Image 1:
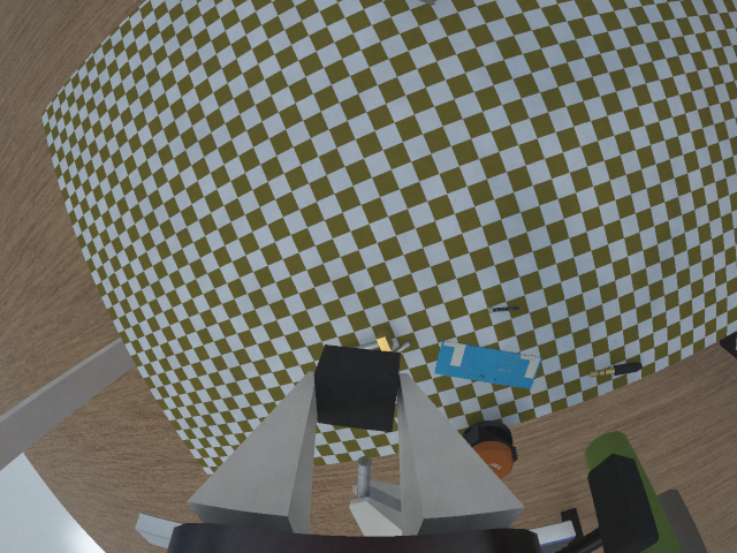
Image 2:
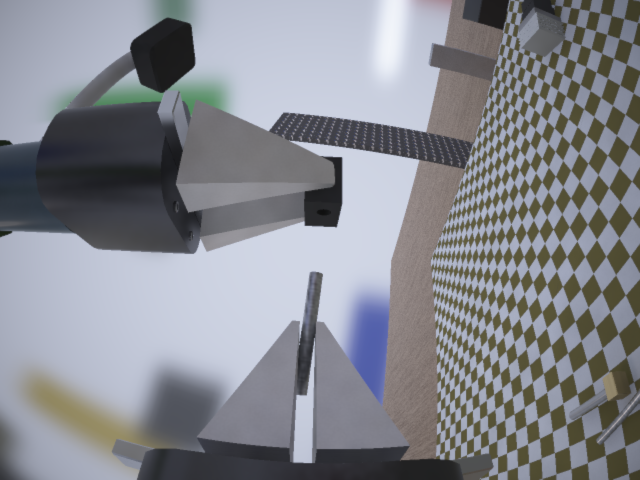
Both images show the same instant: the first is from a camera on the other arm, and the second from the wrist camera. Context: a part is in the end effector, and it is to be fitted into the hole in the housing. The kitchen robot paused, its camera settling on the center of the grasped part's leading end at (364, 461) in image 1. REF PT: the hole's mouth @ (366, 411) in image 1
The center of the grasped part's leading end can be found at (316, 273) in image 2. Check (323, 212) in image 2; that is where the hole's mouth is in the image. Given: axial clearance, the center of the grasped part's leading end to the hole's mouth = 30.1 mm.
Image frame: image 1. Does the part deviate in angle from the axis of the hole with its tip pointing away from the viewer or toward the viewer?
Away
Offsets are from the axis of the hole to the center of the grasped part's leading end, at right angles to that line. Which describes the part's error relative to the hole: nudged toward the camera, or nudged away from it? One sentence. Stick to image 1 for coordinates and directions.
It's nudged toward the camera.
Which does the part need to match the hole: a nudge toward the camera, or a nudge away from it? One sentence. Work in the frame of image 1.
It needs a nudge away from the camera.
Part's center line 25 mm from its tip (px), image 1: (363, 493)
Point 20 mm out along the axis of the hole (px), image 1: (365, 442)
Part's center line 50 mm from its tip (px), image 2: (300, 388)
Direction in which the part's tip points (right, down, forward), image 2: [0.13, -0.92, 0.36]
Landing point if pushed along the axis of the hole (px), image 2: (318, 211)
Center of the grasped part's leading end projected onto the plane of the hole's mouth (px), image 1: (367, 416)
